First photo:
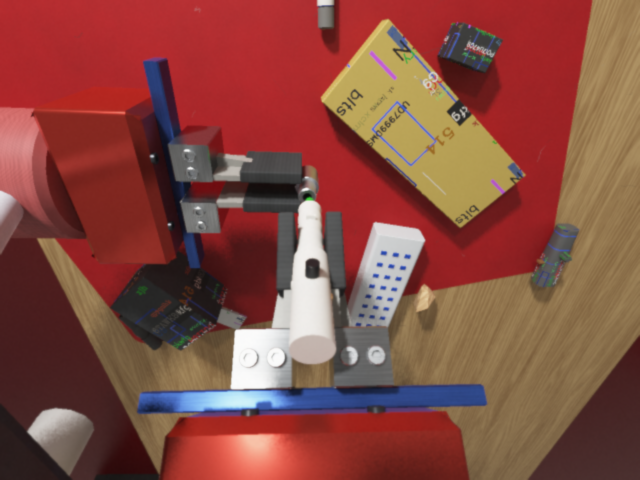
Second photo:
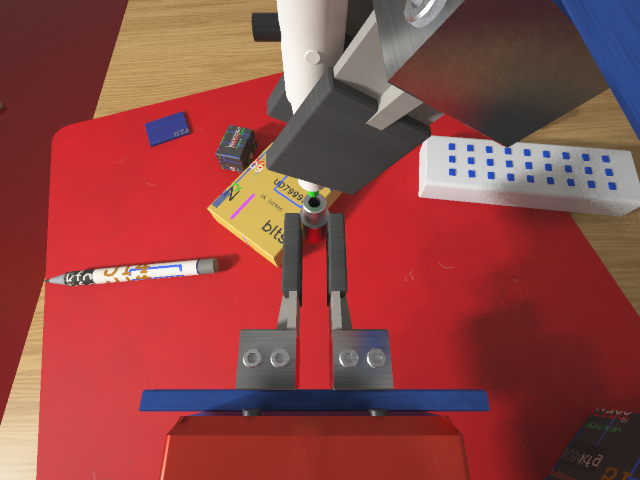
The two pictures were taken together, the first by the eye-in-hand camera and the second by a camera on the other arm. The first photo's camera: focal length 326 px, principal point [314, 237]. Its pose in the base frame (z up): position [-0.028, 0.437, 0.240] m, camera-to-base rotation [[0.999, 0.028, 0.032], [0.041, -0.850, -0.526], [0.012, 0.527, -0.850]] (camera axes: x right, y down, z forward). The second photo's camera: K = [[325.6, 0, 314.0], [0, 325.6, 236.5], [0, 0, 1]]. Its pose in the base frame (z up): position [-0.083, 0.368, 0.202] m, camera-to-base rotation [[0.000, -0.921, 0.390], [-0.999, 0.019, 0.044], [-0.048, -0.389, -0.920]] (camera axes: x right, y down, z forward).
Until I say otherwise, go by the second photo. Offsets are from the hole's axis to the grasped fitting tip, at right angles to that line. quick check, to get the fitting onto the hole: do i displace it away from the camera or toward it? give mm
toward the camera, 1.1 mm

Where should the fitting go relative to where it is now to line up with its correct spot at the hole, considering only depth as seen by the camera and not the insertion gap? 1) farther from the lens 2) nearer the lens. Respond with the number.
2

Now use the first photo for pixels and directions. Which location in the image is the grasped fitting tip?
[309, 201]

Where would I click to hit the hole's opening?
[307, 197]

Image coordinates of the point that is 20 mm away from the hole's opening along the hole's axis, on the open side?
[307, 219]

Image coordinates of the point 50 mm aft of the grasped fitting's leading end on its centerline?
[311, 274]

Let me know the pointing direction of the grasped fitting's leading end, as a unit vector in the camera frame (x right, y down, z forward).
[-0.02, -0.57, 0.82]

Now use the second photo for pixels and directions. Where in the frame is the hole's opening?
[314, 202]

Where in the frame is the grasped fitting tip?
[313, 192]

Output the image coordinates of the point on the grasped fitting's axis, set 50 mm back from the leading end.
[312, 61]

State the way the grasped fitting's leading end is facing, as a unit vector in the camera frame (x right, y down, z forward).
[0.00, 0.40, 0.92]

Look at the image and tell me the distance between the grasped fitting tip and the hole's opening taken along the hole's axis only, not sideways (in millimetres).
4.6 mm

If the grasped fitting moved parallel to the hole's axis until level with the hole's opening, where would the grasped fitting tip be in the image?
[313, 199]

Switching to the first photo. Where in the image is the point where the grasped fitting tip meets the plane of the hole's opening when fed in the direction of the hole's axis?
[309, 196]
